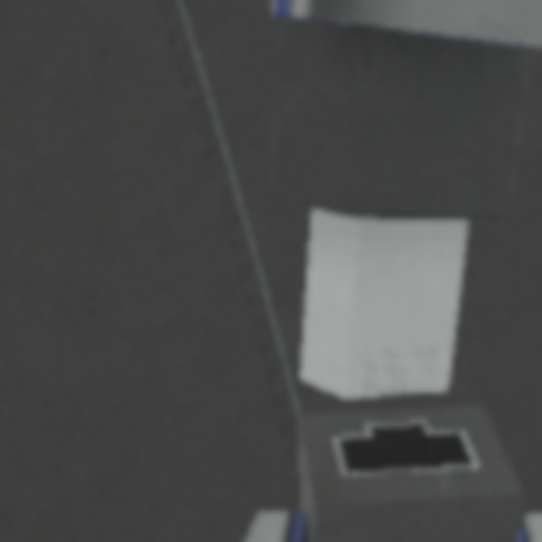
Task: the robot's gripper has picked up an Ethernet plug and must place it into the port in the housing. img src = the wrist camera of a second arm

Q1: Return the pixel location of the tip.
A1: x=375, y=385
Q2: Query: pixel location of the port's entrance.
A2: x=405, y=452
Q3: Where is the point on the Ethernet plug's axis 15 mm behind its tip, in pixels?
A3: x=391, y=209
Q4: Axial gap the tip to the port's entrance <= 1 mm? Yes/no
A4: no
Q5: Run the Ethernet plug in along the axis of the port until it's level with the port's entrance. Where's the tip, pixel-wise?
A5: x=374, y=456
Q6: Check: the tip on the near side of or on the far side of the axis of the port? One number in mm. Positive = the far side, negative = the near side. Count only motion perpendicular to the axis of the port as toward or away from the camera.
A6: -1
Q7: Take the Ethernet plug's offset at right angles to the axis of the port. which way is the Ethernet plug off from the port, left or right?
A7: left
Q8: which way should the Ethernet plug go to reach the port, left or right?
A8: right
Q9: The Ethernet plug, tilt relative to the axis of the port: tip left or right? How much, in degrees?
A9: left, 5 deg
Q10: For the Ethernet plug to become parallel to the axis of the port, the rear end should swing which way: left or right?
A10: left
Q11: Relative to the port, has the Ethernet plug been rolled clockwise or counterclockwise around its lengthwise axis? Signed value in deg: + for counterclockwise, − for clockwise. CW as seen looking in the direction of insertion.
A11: +30
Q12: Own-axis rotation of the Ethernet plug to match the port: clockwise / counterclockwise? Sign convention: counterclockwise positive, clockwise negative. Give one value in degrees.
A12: -30
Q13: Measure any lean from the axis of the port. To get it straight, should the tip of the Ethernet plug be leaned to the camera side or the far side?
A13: Lean it 11° to the far side.
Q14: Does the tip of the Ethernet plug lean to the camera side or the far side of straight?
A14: It leans to the camera side, by 11°.
